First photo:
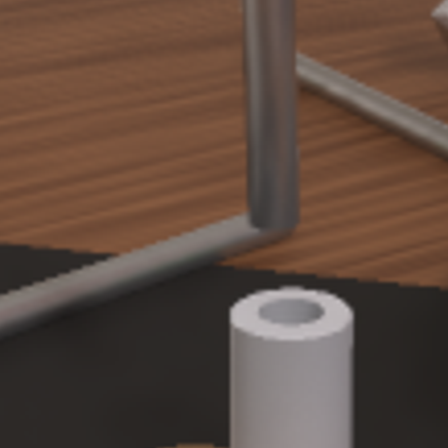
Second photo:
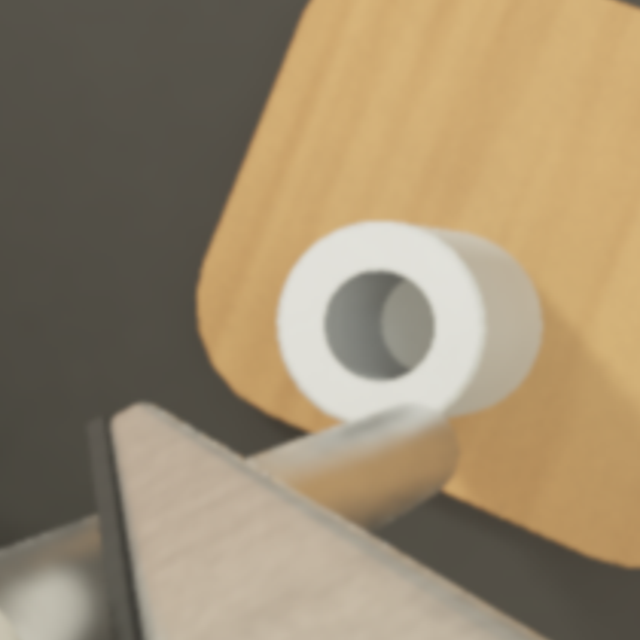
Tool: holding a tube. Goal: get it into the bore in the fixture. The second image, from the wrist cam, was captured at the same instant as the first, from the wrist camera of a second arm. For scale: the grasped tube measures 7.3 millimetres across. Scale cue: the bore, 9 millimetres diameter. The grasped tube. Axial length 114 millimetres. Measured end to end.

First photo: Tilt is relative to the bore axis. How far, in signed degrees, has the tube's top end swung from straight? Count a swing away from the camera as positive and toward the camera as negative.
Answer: +2°

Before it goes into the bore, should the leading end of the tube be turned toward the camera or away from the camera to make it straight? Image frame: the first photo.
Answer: away

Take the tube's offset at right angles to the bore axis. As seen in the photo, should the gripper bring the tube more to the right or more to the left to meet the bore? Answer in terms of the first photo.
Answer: It should bring it more to the right.

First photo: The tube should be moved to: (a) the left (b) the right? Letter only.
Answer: b

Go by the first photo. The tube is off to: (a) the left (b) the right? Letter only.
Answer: a

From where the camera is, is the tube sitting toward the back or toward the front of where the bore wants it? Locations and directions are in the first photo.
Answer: back

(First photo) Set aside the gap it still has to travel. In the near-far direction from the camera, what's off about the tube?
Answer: It's too far from the camera.

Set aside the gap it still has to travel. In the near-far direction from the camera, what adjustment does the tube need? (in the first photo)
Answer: Move it nearer the camera.

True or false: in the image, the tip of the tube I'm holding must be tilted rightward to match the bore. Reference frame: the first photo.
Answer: False

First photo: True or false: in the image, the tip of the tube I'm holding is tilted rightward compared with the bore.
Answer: True

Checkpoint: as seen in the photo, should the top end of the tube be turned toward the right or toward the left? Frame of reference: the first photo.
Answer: right
